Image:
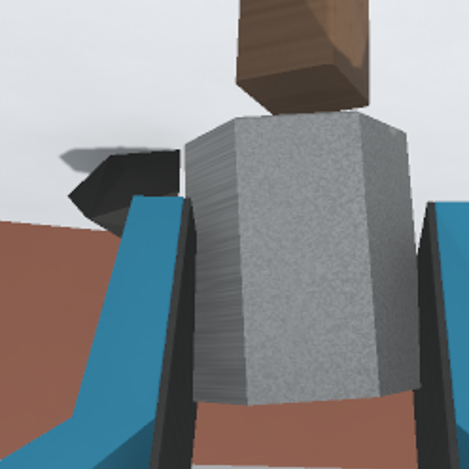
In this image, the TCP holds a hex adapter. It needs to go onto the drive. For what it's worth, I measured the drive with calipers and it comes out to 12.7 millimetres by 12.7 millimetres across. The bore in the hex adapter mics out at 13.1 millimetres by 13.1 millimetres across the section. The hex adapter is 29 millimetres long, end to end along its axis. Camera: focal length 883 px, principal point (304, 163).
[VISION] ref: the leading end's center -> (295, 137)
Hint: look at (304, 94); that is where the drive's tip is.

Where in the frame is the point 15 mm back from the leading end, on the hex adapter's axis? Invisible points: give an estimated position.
(303, 267)
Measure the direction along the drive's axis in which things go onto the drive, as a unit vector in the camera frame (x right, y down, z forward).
[0.02, -0.94, 0.35]
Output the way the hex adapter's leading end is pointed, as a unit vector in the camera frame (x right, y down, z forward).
[-0.06, -0.98, 0.19]
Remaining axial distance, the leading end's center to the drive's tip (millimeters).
7 mm
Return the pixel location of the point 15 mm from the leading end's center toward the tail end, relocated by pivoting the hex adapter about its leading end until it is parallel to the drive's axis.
(292, 263)
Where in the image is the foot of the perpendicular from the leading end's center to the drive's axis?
(303, 144)
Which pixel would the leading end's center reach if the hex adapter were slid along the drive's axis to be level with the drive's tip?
(296, 85)
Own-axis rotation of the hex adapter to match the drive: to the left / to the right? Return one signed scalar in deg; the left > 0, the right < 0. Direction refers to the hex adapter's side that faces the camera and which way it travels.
-35
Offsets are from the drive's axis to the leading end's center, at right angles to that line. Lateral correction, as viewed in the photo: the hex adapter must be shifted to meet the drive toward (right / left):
Right
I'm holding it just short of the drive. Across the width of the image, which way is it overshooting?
To the left.
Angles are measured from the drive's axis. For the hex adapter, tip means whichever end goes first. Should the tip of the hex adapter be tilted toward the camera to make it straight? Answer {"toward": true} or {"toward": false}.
{"toward": false}
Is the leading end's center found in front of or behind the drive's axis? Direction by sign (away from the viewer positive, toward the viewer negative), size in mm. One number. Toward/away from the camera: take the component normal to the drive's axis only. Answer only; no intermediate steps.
-2
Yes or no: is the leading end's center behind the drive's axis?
no
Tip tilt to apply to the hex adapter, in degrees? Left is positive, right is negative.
-5°
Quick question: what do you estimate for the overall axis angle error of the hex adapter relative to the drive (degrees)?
10°
